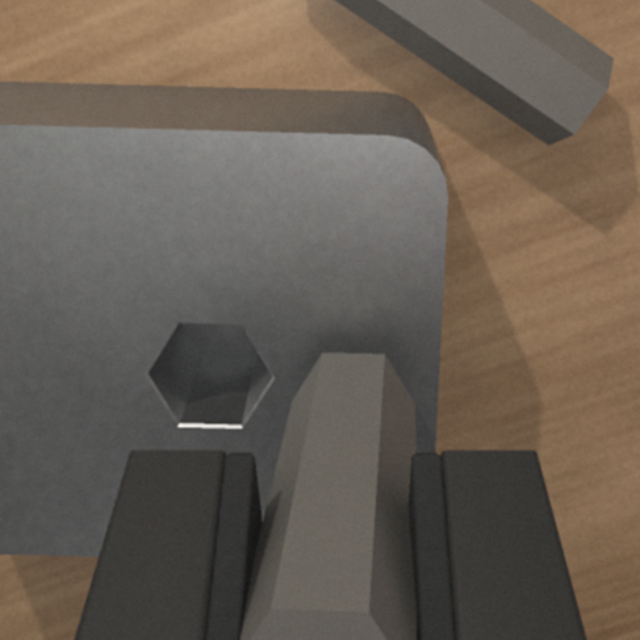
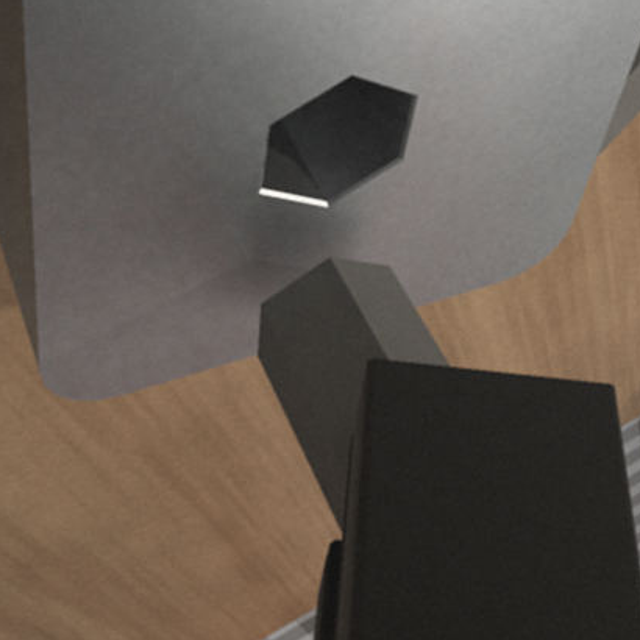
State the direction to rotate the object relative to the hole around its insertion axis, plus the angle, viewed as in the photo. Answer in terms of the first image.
clockwise, 2°
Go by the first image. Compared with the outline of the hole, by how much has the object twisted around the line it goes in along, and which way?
Anticlockwise, 2°.
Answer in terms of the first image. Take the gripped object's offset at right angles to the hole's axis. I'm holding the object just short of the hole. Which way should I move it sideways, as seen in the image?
Left.
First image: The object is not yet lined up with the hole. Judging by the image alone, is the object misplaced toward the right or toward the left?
Toward the right
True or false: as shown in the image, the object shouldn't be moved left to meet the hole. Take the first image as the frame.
False
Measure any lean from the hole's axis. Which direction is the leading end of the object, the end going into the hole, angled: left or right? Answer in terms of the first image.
right
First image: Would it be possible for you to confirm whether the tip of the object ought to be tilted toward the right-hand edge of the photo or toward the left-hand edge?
It ought to be tilted toward the left-hand edge.
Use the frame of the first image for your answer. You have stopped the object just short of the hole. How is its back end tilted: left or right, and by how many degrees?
Left, 3°
